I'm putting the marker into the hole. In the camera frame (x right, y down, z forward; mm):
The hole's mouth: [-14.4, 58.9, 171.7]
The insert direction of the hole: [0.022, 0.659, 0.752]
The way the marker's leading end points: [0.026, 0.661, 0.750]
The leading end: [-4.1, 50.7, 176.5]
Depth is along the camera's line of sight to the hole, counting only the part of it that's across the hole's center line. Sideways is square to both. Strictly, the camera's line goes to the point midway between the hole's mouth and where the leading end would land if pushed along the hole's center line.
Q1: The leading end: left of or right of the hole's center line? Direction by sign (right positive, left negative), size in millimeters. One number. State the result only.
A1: 12
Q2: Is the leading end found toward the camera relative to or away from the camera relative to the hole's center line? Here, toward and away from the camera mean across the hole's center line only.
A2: away
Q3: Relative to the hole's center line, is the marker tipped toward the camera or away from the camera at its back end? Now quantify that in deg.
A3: 0°
